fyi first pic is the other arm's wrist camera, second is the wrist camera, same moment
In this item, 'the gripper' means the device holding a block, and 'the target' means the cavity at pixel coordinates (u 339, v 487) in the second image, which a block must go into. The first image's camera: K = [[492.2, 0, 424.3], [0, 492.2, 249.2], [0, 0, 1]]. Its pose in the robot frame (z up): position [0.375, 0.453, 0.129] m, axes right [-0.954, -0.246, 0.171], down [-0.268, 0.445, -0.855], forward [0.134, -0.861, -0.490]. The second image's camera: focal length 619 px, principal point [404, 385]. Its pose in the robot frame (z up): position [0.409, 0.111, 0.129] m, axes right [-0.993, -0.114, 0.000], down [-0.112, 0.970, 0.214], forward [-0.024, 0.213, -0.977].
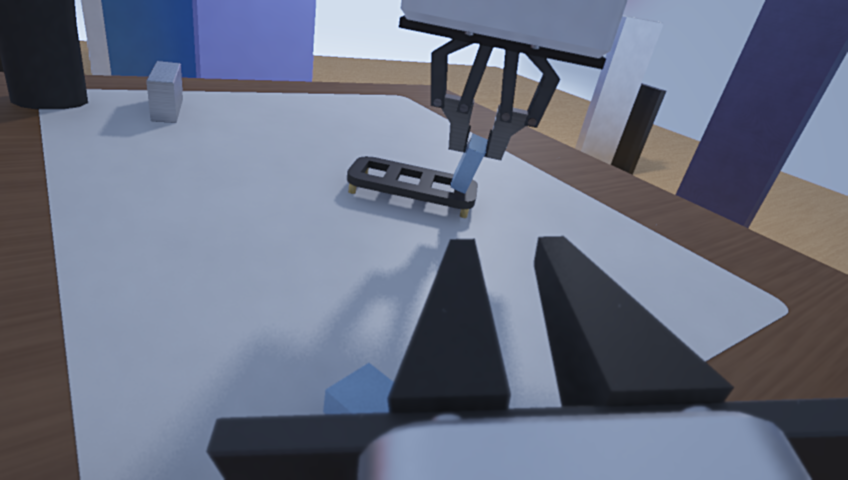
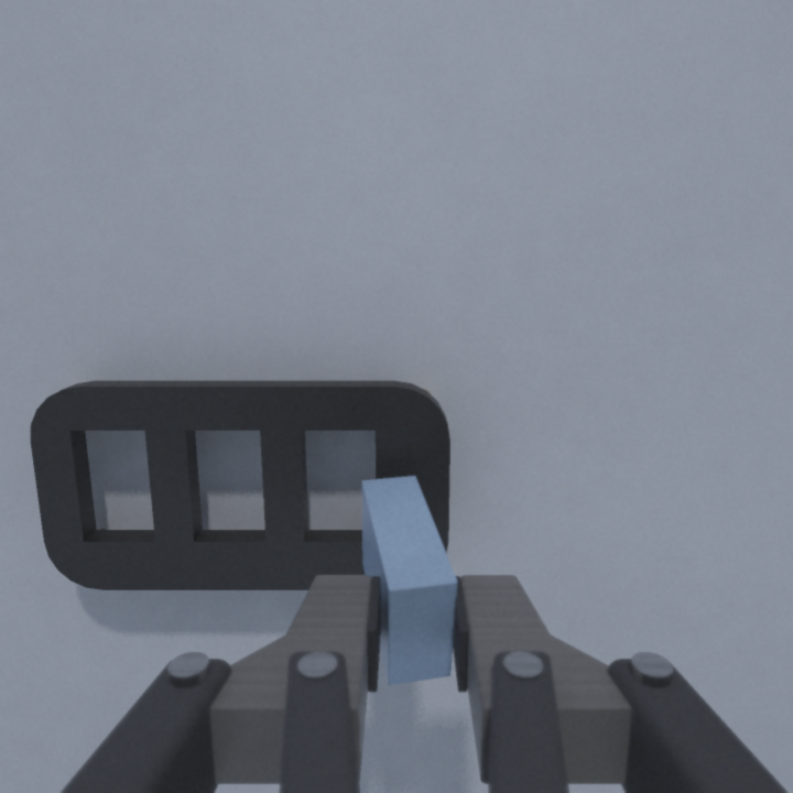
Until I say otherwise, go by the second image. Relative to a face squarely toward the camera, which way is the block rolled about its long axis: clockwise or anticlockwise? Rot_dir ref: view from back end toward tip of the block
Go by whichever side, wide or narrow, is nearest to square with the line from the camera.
Clockwise

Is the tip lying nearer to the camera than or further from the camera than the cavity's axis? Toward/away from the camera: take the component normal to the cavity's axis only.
Further

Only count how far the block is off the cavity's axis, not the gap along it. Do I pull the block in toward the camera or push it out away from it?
Pull it in toward the camera, 3.2 mm.

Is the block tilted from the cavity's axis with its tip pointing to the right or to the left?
Left

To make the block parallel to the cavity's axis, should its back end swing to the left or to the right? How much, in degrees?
Left, 13°

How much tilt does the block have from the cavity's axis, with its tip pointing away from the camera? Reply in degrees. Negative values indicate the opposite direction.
-9

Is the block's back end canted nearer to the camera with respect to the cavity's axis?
No
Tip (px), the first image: [459, 182]
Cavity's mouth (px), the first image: [443, 183]
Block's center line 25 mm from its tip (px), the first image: [475, 150]
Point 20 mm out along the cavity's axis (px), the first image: [449, 153]
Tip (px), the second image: [388, 519]
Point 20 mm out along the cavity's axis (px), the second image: [326, 532]
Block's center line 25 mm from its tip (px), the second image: [415, 613]
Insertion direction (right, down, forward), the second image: [0.00, -0.21, 0.98]
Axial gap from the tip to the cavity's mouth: 4.4 mm
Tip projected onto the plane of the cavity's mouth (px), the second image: [388, 510]
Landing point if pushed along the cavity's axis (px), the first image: [458, 189]
